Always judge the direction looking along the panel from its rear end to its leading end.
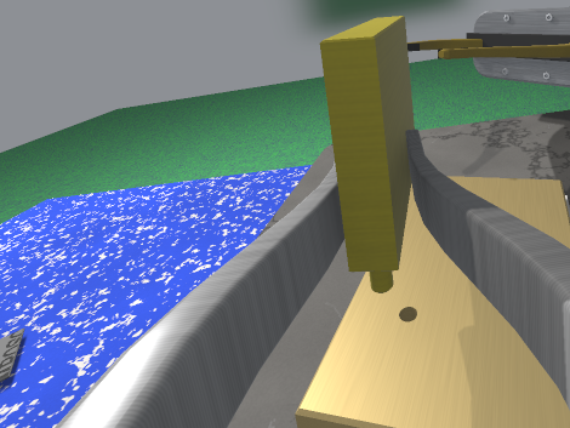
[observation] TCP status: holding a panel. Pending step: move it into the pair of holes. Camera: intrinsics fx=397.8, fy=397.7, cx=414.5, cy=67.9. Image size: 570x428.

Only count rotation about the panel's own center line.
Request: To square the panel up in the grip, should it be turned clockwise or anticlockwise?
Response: anticlockwise

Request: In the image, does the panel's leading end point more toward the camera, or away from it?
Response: away

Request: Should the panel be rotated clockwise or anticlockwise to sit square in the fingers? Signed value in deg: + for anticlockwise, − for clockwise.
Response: +8.6
